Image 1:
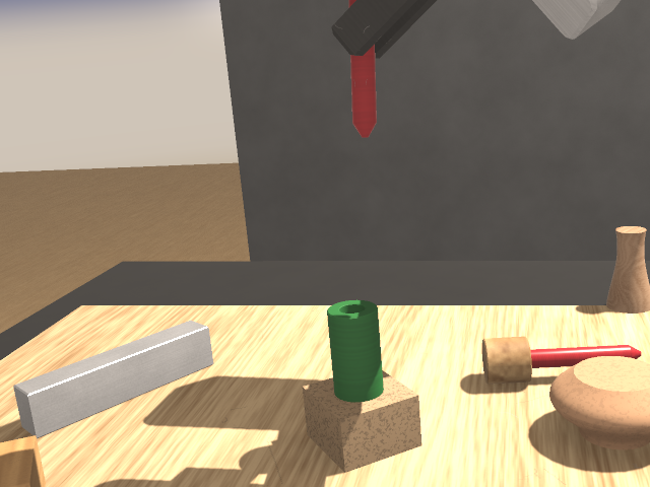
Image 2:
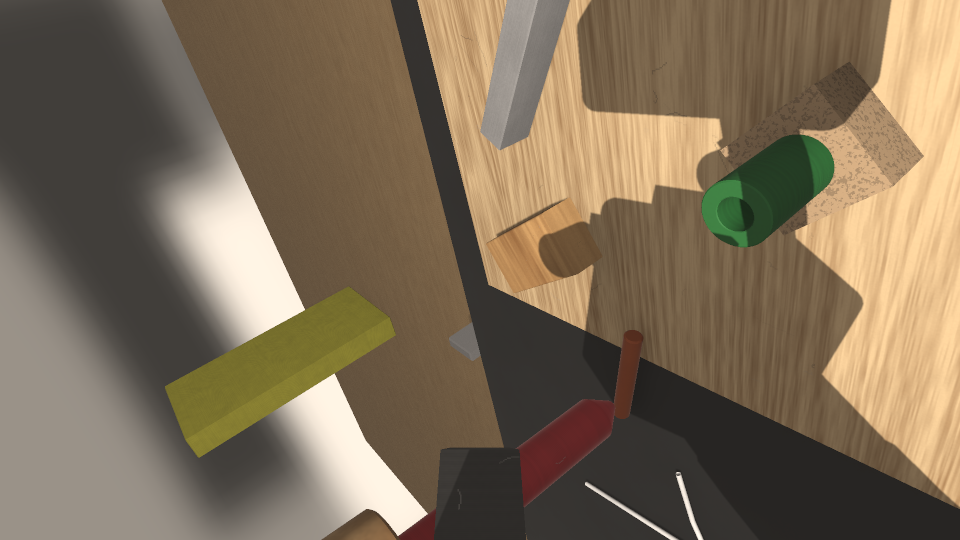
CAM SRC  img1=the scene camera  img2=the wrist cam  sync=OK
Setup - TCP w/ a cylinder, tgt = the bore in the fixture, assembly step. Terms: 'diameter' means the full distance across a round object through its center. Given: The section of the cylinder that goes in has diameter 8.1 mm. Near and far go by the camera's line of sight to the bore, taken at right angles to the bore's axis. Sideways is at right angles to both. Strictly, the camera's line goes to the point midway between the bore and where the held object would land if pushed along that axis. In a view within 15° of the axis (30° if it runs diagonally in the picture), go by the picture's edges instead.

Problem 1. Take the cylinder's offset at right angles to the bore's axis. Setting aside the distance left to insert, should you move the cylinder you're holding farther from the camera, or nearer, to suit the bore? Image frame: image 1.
Farther

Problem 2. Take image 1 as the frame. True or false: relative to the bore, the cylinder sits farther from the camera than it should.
False

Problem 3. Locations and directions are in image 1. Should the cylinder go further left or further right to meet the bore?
left

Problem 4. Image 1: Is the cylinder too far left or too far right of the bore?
right

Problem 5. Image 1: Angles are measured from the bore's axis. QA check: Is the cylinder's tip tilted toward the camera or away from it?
The tip is tilted 7° toward the camera.

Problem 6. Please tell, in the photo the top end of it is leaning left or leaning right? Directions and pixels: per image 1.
right
